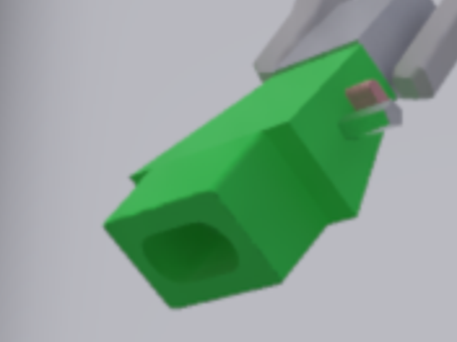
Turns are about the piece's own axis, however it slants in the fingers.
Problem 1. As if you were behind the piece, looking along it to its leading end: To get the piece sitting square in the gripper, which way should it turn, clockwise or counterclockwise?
counterclockwise
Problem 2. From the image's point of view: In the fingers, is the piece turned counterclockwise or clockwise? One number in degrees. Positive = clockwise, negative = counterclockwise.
-18
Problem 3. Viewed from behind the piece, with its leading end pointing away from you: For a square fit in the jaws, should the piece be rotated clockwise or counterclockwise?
counterclockwise
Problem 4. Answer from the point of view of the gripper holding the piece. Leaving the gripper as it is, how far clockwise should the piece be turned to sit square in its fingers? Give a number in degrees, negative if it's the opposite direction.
-18
